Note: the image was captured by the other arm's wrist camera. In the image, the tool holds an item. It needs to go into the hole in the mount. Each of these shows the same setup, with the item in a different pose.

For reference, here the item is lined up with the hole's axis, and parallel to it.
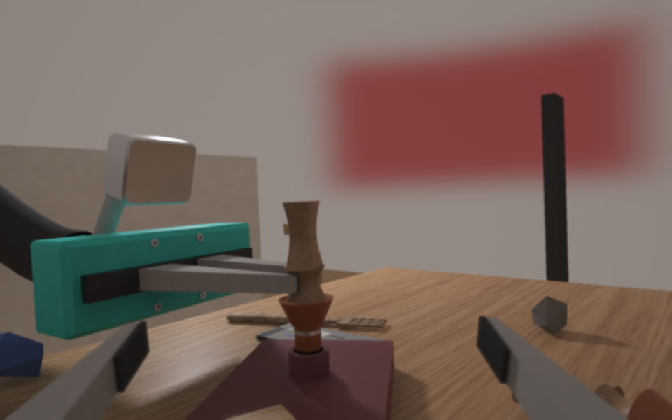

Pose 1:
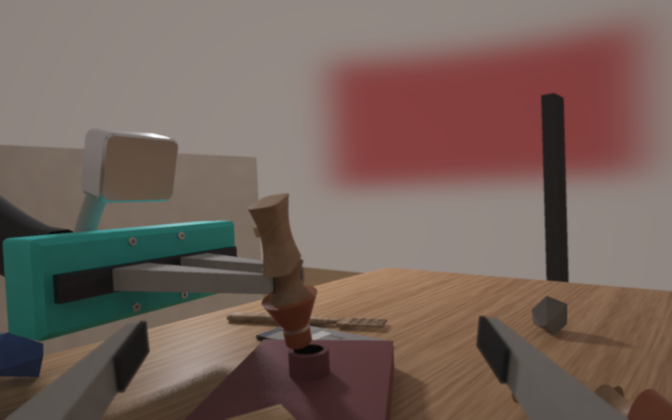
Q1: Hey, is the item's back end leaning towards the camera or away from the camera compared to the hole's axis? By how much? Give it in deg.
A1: towards, 10 deg
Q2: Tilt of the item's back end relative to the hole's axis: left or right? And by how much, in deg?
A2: left, 9 deg
